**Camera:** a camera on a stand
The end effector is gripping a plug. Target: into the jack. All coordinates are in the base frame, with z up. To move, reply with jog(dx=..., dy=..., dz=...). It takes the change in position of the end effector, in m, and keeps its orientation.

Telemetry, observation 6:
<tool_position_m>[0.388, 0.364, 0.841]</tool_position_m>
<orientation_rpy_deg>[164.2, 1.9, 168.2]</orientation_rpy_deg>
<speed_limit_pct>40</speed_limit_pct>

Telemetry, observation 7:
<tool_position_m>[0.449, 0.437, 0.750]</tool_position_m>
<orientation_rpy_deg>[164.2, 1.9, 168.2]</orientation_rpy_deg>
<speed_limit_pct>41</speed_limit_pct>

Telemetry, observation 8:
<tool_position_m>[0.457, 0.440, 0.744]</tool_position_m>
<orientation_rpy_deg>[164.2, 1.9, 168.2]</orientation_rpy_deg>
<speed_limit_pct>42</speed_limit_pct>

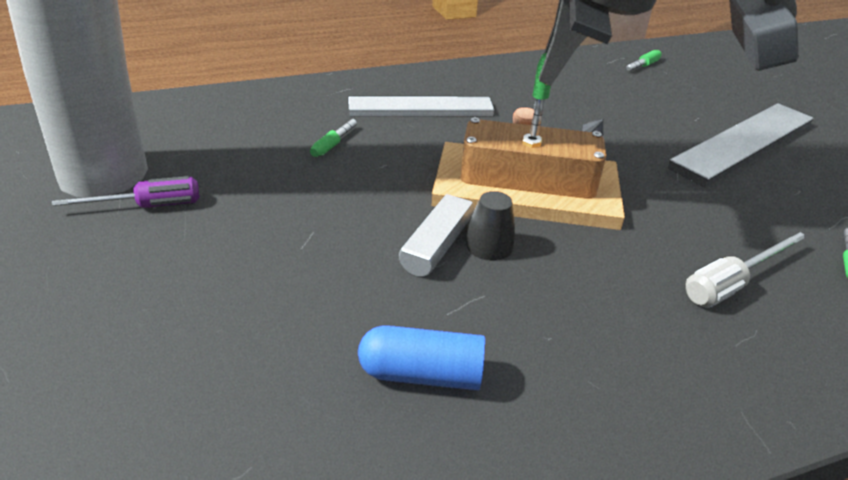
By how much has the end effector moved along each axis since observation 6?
[0.069, 0.076, -0.097]
